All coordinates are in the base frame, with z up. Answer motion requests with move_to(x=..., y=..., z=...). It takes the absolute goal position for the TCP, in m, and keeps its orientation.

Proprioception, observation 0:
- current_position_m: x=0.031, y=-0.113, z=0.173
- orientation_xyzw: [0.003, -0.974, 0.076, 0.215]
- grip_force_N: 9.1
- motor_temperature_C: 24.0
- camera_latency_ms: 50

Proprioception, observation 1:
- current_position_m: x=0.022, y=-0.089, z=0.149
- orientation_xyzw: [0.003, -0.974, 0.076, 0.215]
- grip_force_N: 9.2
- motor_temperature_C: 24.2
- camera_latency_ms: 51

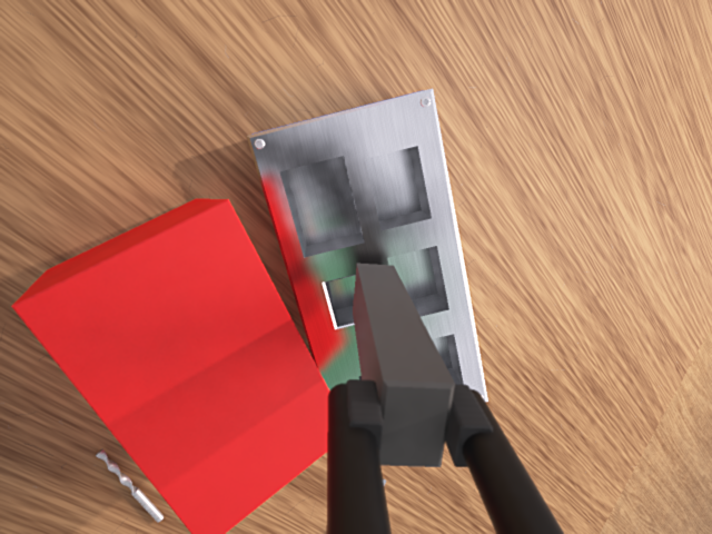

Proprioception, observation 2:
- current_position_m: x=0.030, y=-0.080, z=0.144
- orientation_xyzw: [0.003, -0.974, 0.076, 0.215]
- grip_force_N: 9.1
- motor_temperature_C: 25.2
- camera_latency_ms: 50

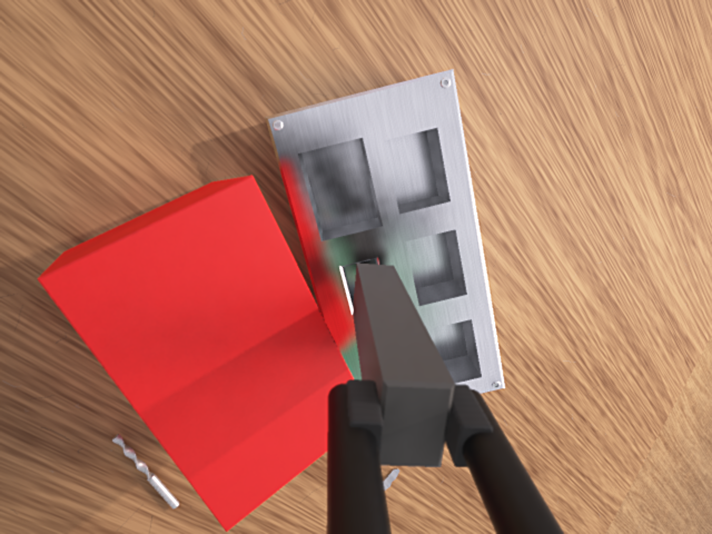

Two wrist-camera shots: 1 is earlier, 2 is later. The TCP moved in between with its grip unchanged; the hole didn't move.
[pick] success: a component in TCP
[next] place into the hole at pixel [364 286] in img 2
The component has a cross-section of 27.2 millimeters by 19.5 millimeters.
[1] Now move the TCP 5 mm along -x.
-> move_to(x=0.025, y=-0.080, z=0.144)
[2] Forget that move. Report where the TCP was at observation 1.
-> x=0.022, y=-0.089, z=0.149
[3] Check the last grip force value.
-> 9.1 N
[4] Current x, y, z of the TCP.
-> x=0.030, y=-0.080, z=0.144
